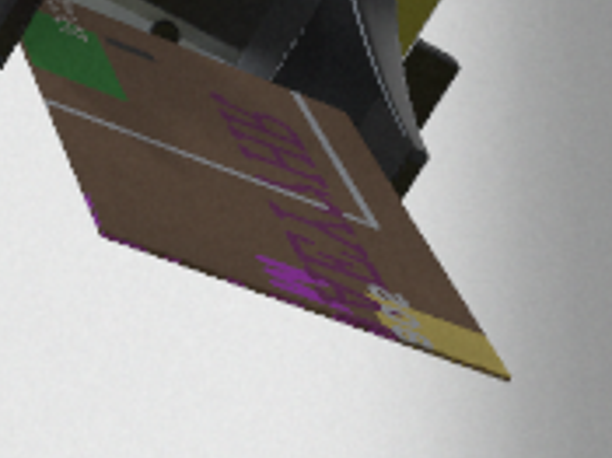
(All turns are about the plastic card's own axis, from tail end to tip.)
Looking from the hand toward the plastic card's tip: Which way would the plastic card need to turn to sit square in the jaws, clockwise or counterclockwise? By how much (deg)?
Counterclockwise, 5.8°
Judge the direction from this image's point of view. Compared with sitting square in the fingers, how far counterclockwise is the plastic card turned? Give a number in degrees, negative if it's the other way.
+5.8
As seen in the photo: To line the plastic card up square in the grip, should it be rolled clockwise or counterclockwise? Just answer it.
Clockwise
